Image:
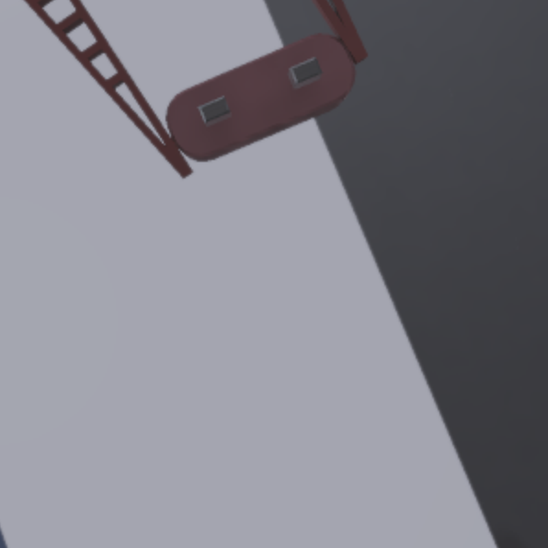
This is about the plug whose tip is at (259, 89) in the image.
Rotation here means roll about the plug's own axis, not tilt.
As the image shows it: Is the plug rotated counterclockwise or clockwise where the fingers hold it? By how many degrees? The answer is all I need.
Clockwise, 11°
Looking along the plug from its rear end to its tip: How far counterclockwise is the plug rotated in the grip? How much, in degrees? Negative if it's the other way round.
11
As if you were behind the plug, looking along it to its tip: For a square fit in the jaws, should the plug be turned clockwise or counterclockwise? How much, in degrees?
Clockwise, 11°
